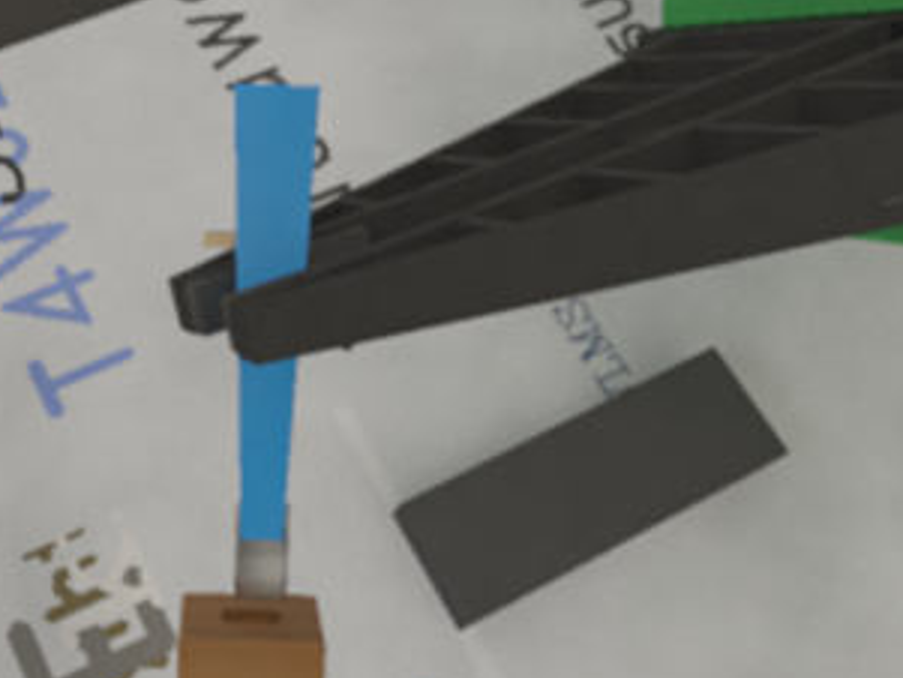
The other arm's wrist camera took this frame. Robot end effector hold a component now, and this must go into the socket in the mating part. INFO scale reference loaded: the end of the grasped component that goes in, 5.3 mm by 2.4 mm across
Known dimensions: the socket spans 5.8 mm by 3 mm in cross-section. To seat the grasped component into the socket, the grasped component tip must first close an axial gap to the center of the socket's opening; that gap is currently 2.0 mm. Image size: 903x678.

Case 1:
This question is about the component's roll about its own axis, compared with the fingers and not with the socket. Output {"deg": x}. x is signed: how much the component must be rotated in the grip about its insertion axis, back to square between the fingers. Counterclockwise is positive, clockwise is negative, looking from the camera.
{"deg": 29}
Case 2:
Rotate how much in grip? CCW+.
+29°
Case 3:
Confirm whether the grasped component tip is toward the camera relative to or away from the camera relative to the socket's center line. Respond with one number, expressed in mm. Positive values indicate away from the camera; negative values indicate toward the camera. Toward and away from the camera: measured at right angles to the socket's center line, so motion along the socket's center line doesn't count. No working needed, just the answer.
+0.8
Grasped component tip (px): [260, 594]
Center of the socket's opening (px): [250, 616]
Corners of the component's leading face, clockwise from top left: [234, 587], [287, 590], [286, 601], [232, 598]
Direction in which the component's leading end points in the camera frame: [-0.03, 0.97, 0.24]
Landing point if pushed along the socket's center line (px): [259, 613]
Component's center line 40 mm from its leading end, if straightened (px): [274, 188]
